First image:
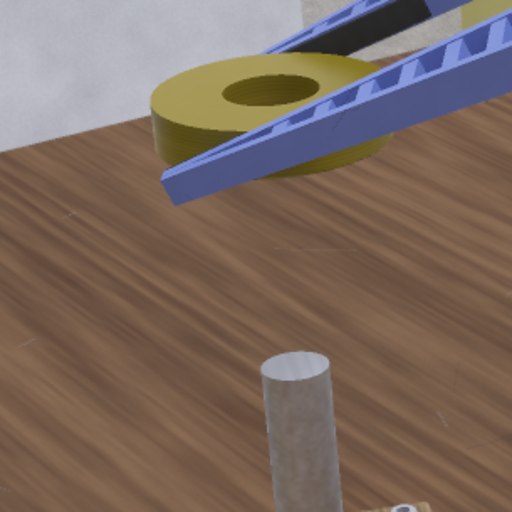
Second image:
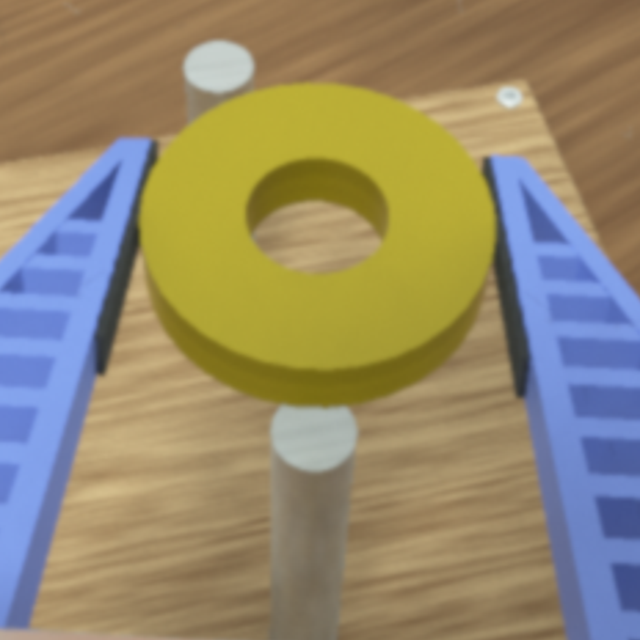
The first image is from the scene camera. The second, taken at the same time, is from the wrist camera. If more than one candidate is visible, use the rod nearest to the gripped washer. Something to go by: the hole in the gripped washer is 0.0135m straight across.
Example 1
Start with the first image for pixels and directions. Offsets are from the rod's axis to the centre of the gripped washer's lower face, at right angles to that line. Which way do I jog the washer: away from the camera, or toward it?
away
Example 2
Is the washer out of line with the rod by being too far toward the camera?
Yes
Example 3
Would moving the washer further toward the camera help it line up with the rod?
No
